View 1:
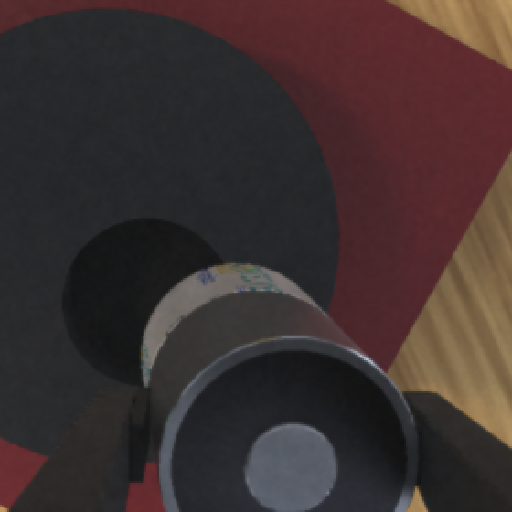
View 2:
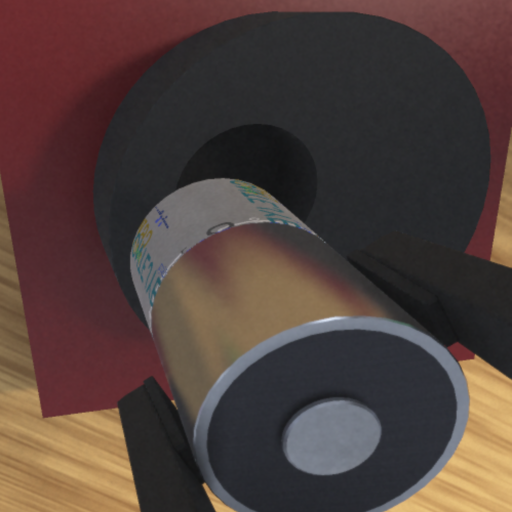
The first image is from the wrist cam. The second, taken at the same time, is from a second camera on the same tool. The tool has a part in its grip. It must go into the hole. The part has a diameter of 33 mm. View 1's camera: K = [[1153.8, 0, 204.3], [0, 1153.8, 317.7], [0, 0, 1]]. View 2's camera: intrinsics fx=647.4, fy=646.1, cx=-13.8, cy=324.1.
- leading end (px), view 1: x=235, y=356
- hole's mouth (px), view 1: x=147, y=303
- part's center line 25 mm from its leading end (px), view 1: x=253, y=392
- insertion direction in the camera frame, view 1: [-0.04, -0.20, 0.98]
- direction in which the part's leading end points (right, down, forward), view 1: [-0.09, -0.19, 0.98]
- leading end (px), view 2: x=209, y=255
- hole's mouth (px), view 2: x=245, y=196
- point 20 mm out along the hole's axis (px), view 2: x=276, y=220
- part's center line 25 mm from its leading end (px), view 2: x=244, y=308
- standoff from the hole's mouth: 26.4 mm
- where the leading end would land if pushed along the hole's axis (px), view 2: x=179, y=219
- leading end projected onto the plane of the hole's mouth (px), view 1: x=226, y=325

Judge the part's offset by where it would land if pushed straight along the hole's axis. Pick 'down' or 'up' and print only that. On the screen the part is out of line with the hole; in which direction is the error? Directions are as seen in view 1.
down

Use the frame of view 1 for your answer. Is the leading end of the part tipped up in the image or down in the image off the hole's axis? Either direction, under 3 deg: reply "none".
none

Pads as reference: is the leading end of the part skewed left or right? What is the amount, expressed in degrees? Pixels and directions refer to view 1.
5 deg left

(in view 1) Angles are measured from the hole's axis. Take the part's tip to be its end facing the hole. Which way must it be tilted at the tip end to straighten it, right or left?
right

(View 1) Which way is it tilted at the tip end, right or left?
left

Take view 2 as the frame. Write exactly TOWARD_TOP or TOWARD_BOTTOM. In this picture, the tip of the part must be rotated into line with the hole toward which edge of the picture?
TOWARD_BOTTOM

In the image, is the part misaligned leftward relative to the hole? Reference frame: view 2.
Yes
